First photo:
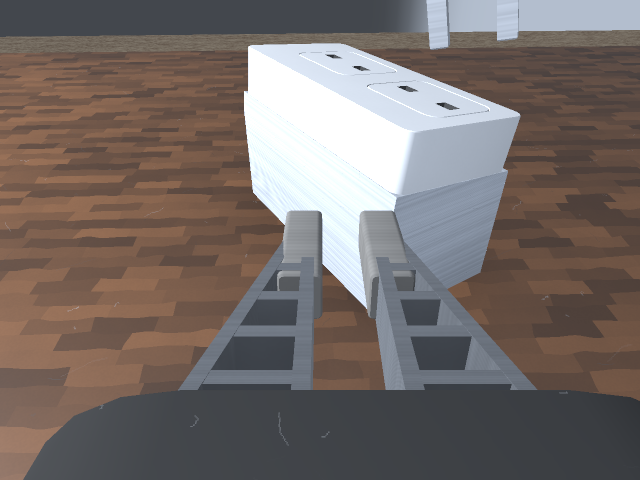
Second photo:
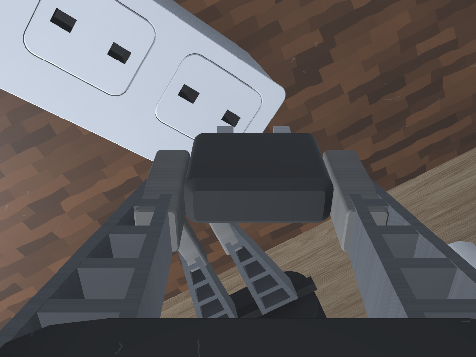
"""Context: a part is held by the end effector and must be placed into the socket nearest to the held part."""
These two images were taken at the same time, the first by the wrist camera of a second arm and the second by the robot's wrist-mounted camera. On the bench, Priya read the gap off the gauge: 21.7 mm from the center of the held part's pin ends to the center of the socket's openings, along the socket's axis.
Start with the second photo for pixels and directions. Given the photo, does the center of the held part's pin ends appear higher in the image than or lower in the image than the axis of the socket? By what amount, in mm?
Lower, 4.6 mm
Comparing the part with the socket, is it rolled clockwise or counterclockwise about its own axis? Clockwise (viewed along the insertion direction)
Counterclockwise
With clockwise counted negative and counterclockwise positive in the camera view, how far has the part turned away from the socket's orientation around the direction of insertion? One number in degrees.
+35°
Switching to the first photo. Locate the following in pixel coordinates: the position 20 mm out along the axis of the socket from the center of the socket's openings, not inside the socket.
[439, 41]
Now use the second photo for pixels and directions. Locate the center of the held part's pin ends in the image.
[253, 130]
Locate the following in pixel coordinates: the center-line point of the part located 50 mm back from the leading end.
[258, 197]
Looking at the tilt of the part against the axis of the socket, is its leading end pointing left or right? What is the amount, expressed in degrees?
Right, 16 degrees
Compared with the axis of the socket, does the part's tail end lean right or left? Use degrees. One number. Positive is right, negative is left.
-16
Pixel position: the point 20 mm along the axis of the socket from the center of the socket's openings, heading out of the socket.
[222, 120]
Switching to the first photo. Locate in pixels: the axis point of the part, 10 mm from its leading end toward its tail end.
[472, 11]
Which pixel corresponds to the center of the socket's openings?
[426, 97]
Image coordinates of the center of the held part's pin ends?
[472, 43]
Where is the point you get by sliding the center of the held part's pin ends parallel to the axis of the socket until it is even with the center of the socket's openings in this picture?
[456, 106]
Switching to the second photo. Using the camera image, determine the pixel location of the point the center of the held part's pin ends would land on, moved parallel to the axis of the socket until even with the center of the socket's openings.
[237, 114]
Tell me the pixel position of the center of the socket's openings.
[210, 106]
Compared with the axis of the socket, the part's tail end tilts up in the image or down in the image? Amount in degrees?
Down, 4 degrees
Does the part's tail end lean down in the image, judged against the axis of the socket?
Yes
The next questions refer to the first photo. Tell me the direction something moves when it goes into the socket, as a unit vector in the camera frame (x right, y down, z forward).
[-0.10, 0.83, 0.55]
